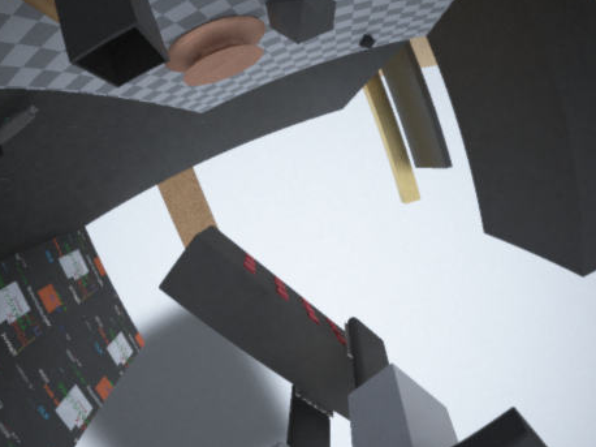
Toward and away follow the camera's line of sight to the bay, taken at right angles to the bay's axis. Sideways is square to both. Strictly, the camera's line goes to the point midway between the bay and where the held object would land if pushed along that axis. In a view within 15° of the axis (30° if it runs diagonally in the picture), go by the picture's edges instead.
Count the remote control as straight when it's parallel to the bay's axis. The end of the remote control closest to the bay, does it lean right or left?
It leans left.

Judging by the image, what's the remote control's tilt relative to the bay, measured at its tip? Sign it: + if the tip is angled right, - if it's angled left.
-27°

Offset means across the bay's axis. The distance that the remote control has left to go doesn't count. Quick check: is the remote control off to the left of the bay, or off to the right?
It's off to the left.

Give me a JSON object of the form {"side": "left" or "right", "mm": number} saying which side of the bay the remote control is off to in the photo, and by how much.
{"side": "left", "mm": 4.0}

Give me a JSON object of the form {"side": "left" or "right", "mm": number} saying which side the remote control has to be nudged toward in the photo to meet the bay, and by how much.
{"side": "right", "mm": 4.0}

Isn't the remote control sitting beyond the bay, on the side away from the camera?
No

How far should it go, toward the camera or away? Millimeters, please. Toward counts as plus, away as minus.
-3.3 mm
